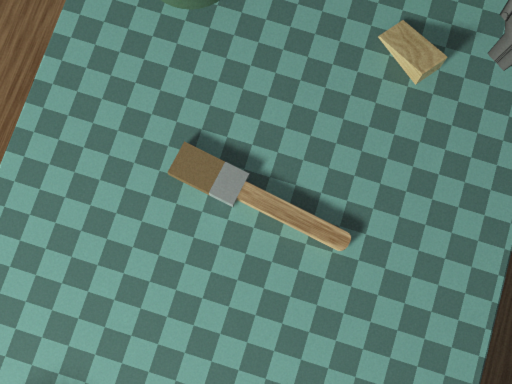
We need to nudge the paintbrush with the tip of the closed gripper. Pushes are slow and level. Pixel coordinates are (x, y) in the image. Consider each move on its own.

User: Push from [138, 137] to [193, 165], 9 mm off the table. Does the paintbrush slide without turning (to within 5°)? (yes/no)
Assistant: yes

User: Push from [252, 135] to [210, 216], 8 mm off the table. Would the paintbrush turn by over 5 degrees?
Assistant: Yes.

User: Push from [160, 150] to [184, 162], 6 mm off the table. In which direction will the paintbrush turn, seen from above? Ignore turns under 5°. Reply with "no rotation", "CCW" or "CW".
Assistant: no rotation

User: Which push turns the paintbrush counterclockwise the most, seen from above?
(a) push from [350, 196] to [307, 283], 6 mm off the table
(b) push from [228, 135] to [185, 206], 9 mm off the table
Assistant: (b)

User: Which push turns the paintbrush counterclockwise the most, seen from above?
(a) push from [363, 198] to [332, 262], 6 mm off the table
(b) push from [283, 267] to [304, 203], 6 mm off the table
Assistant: (b)
